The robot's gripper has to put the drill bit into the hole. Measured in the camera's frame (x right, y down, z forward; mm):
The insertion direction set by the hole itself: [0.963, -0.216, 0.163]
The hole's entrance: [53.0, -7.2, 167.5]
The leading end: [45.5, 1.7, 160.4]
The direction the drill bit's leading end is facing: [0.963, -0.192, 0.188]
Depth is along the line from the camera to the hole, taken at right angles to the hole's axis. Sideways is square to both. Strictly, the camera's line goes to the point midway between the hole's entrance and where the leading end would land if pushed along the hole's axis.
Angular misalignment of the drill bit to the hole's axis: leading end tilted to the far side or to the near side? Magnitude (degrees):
far side, 1°

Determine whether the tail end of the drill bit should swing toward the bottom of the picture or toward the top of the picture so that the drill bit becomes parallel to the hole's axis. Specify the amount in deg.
down, 1°

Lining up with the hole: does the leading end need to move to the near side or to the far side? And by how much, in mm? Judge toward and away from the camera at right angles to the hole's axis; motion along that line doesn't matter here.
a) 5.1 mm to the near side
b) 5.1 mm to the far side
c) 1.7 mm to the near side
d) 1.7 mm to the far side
b

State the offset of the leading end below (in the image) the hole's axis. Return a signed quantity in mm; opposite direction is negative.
+7.3
